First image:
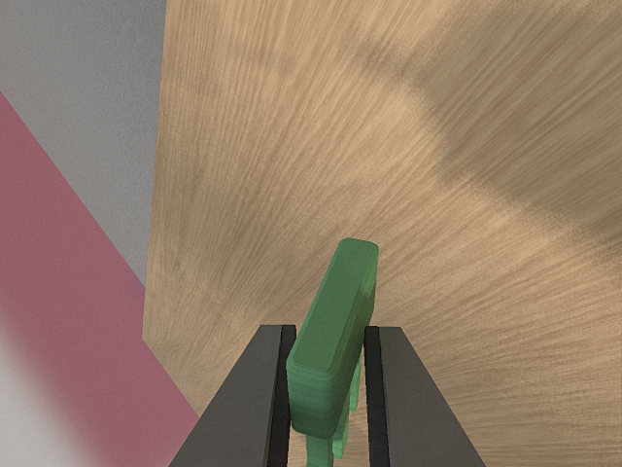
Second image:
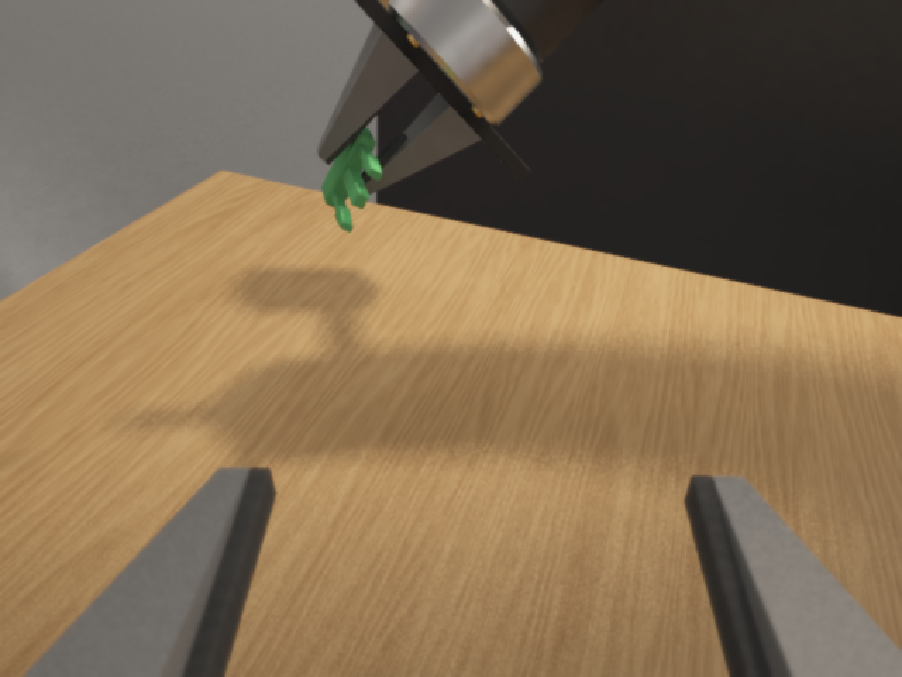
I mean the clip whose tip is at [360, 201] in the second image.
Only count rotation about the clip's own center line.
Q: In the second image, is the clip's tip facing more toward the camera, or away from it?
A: toward
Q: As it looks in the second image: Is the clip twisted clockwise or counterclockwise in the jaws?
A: counterclockwise
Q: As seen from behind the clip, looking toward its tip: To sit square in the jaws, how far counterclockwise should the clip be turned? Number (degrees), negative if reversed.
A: +16
